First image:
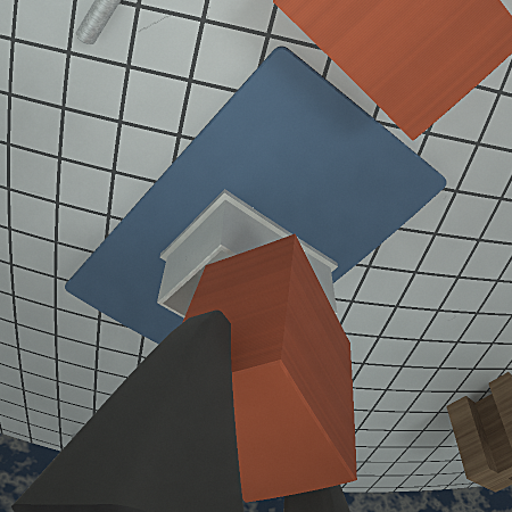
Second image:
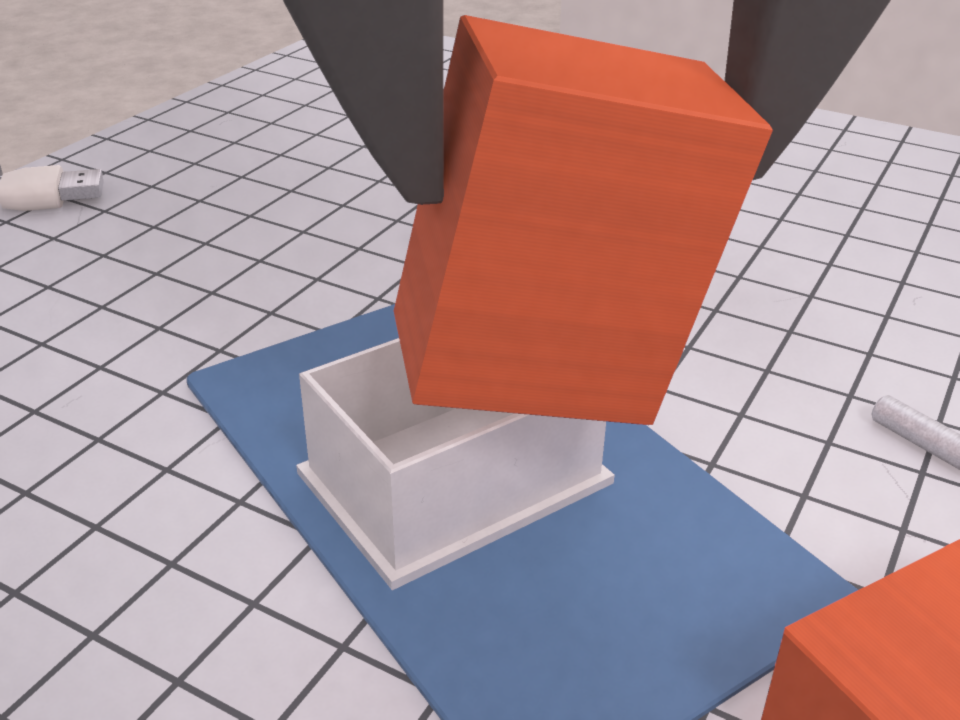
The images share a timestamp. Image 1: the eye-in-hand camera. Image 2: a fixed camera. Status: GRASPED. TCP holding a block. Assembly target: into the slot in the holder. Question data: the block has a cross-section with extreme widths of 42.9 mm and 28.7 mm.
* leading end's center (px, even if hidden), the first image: (280, 305)
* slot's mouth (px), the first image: (247, 311)
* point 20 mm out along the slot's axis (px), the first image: (246, 356)
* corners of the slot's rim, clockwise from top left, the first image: (162, 303), (221, 250), (331, 315), (269, 360)
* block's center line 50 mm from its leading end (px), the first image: (263, 425)
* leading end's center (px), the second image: (518, 368)
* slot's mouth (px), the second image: (454, 375)
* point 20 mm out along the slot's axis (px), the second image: (454, 288)
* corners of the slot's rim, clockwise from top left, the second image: (308, 373), (503, 303), (600, 377), (393, 464)
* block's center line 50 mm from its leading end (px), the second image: (600, 105)
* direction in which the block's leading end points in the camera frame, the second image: [-0.23, 0.82, 0.52]
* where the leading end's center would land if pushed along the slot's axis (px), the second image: (516, 420)
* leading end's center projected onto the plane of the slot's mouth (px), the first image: (279, 279)
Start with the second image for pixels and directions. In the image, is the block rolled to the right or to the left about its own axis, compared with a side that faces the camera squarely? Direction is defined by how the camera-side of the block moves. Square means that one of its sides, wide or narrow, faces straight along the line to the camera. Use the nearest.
right
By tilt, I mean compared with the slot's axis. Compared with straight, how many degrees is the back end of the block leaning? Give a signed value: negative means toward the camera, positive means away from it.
+3°
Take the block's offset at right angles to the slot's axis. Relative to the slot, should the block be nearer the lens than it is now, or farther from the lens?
Farther
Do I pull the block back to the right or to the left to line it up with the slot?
left
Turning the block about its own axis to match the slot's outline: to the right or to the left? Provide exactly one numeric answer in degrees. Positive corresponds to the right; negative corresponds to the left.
+24
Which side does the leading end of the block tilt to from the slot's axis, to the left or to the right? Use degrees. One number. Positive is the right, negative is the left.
-13
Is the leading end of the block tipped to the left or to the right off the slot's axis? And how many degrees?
left, 13°
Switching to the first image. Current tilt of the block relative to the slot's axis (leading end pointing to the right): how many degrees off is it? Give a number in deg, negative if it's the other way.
+6
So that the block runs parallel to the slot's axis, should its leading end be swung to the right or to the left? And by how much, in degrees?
left, 6°
